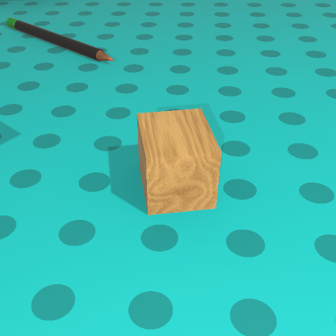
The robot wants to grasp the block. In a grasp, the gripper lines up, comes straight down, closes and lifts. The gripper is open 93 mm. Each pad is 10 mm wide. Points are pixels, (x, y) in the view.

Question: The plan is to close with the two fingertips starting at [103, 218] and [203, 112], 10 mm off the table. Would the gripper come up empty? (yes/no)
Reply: yes
